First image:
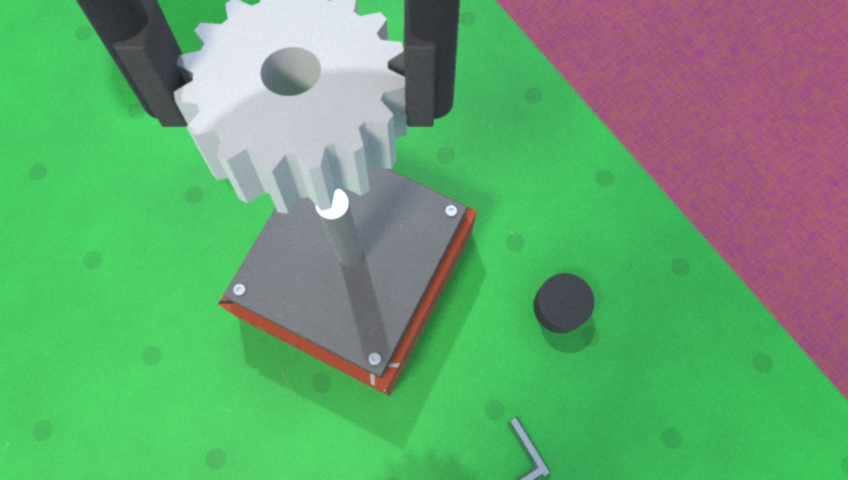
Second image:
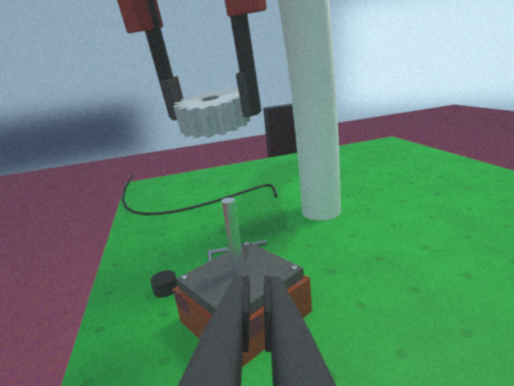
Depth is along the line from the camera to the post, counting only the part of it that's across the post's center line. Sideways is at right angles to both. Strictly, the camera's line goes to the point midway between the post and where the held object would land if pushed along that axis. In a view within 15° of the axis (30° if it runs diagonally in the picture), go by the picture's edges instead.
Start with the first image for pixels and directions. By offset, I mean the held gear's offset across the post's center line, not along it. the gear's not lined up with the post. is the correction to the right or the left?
to the left

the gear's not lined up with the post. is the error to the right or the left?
to the right

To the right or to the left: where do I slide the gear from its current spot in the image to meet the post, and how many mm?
To the left, 1 mm

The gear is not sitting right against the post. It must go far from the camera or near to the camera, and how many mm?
Near to the camera, by 1 mm.

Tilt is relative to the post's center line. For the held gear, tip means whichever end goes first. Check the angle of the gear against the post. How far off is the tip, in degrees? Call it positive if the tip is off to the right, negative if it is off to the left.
-3°

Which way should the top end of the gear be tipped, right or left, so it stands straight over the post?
It should be tipped left.

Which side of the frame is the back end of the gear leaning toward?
Right

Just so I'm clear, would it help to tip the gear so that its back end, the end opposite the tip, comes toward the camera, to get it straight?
Yes

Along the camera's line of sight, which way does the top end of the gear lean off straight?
Away from the camera

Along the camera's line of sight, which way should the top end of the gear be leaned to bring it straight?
Toward the camera
